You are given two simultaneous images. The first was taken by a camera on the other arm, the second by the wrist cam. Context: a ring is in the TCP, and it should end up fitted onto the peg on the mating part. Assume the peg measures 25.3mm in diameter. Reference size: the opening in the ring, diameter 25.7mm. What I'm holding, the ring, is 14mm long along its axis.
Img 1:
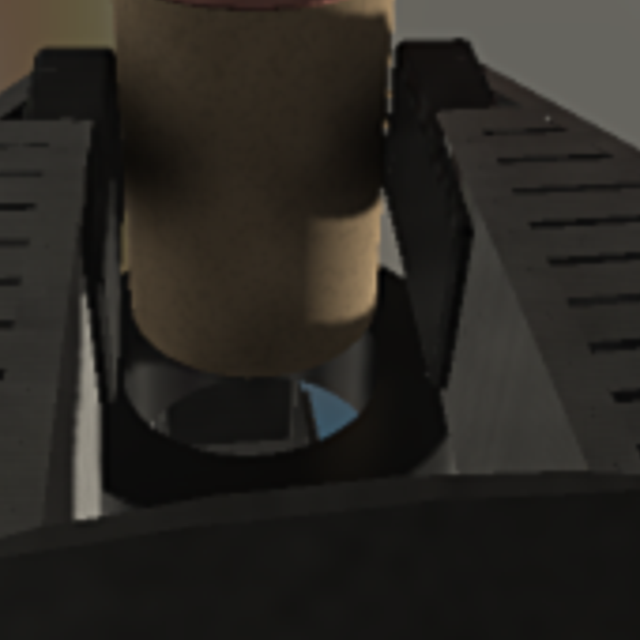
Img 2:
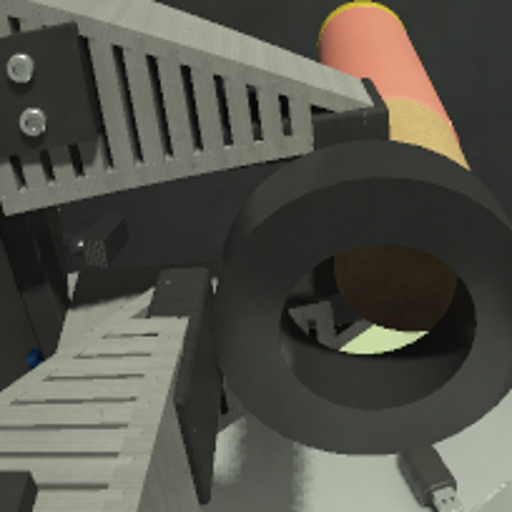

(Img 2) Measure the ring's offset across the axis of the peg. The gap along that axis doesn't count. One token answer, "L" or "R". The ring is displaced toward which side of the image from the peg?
L
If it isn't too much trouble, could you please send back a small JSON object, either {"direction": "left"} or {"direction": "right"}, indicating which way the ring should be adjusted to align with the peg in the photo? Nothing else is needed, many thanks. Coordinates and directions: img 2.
{"direction": "right"}
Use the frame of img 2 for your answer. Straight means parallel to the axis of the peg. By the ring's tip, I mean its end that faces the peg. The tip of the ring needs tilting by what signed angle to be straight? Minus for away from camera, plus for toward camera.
+2.2°
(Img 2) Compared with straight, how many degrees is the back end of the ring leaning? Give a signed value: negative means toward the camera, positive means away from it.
-2.2°
